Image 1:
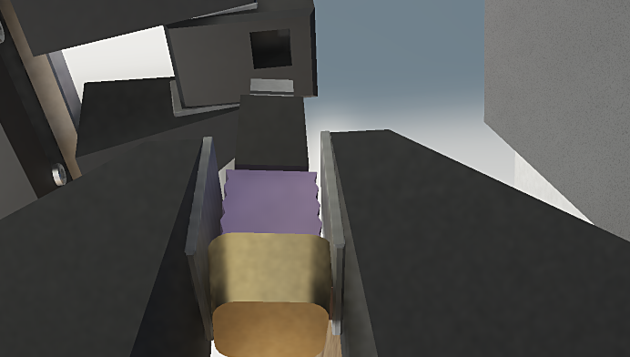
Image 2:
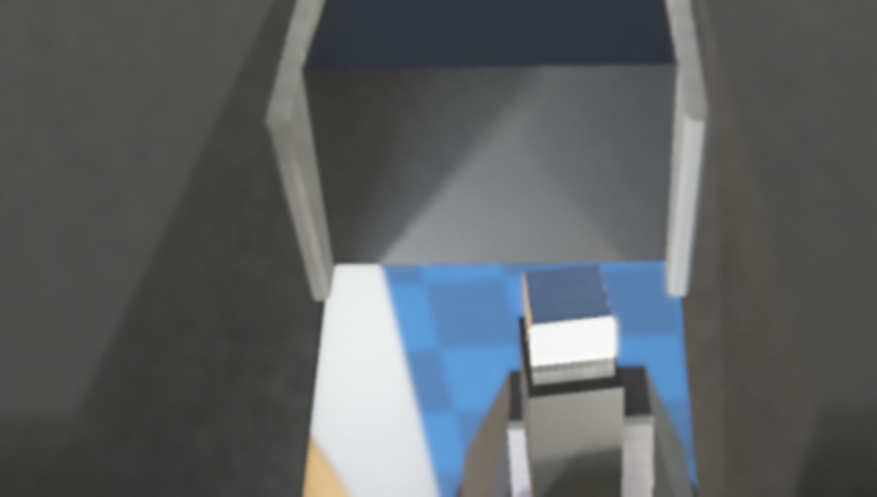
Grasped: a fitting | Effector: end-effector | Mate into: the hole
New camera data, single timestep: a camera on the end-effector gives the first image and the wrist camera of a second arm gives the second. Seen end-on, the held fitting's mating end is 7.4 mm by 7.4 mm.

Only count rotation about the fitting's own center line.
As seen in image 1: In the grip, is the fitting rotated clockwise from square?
Yes
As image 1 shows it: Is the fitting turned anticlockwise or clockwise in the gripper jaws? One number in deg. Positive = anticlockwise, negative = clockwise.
-5.4
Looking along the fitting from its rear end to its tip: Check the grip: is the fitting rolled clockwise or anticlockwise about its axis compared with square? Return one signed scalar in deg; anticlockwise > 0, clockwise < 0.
-5.4
